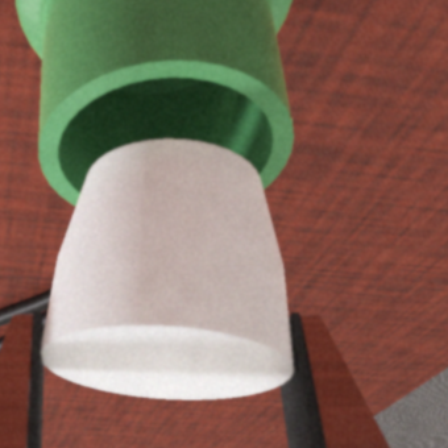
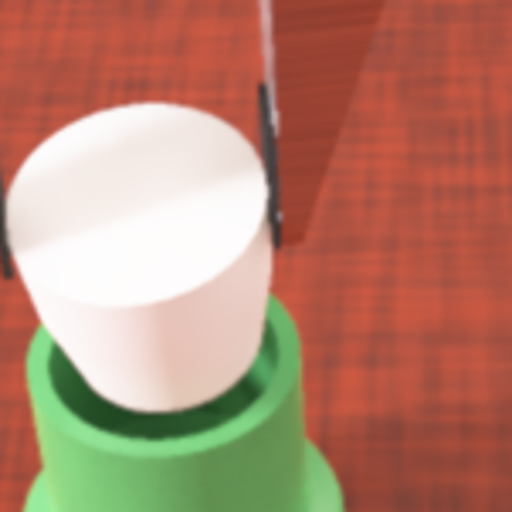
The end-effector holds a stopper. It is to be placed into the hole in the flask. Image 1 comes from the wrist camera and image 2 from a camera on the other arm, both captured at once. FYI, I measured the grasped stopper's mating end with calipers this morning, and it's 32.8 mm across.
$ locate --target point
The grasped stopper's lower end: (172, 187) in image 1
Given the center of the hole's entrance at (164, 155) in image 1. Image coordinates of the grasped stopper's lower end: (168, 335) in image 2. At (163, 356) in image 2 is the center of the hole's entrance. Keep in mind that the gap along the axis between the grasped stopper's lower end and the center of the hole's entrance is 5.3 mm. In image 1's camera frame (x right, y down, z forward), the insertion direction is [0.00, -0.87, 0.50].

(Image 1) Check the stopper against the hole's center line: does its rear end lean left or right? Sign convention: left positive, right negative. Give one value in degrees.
6
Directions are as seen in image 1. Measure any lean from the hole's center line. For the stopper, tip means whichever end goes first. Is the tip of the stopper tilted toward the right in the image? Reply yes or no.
yes
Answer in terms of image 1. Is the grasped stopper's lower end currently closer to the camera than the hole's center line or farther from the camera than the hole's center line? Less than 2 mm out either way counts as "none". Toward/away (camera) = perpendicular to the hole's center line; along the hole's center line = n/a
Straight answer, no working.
none
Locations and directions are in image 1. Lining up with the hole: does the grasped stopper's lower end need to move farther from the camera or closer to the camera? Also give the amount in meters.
0.001 m closer
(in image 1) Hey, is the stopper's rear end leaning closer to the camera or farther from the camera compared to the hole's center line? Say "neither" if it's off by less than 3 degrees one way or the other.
Farther
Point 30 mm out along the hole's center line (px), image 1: (175, 328)
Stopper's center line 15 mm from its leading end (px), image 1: (168, 276)
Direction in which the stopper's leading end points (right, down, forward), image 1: [0.09, -0.92, 0.39]
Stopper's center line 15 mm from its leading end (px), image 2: (151, 268)
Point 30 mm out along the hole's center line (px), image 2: (144, 198)
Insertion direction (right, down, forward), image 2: [0.09, 0.67, 0.74]
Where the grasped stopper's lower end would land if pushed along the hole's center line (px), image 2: (171, 361)
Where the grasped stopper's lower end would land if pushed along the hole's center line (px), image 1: (170, 160)
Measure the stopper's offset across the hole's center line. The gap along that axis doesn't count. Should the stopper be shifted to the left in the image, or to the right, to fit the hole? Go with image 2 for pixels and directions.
It should be shifted to the left.
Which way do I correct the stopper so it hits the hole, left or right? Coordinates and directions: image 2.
left
